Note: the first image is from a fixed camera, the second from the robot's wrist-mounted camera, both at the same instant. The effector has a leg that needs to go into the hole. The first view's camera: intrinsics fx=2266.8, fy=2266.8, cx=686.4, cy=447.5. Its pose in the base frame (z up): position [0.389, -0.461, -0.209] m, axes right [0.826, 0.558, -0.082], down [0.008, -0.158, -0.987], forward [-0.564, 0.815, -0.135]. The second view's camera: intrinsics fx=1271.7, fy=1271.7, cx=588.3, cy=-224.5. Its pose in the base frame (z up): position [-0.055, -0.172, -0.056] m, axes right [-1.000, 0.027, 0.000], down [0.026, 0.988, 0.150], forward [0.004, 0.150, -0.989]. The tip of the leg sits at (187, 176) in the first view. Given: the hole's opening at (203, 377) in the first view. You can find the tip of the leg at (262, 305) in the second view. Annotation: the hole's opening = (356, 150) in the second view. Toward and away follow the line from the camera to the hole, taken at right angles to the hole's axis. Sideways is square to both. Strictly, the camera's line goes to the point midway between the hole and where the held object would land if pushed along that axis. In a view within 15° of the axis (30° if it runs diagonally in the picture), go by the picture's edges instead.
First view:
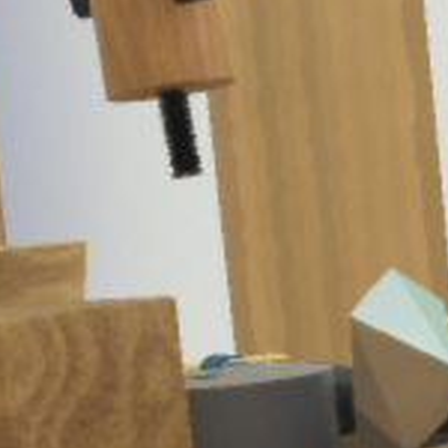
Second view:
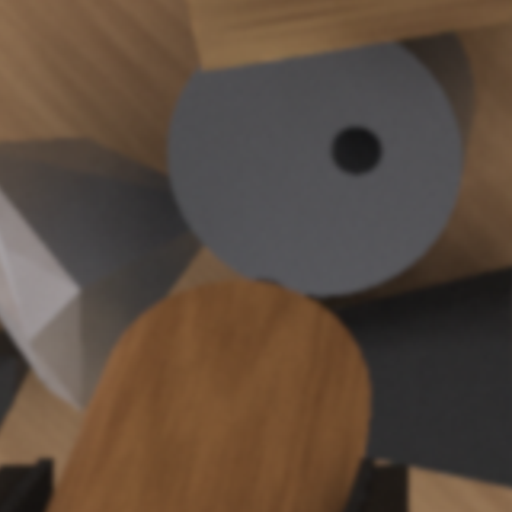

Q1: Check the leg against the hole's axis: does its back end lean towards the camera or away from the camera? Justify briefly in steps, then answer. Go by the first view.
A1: If it were straight, the leg would be seen about 90° from end-on
It's seen about 94° from end-on
Its back end leans 94 - 90 = 4° away from the camera, so its leading end points towards the camera
Final answer: Away

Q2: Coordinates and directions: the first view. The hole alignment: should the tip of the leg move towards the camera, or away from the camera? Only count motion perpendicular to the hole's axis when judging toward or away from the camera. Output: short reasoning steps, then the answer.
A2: The first view: leading end at (187, 176), hole at (203, 377)
The second view: leading end at (262, 305), hole at (356, 150)
Let g be the gap along the axis, d the offset away from the first view's camera, and s the offset to the right in the first view
s ≈ 1.5 mm
In the first view it looks 47.5 mm out along the axis: 1.0 g + 0.08 d = 47.5
In the second view it looks -3.7 mm across the axis (right is positive): 0.94 d - 0.33 s = -3.7
Solving: g = 47.8 mm, d = -3.4 mm
Final answer: Away

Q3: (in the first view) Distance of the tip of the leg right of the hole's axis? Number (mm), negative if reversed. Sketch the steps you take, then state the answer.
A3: Leading end at (187, 176), hole at (203, 377)
Gap along the axis ≈ 47.9 mm
Pushed straight in, it lands at (210, 377)
Its miss has a component of 6.3 px right
Scale that way ≈ 4.26 px/mm
Offset = 6.3 / 4.26 = 1.5 mm
Final answer: 1.5
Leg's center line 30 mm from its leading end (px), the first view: (163, 49)
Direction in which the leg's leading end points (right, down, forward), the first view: [0.17, 0.98, 0.08]
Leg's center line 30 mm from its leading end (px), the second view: (220, 461)
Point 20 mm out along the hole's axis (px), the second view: (332, 209)
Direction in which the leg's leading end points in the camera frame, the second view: [-0.11, -0.14, 0.98]
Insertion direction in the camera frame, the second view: [0.00, -0.15, 0.99]
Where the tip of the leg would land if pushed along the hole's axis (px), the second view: (334, 144)
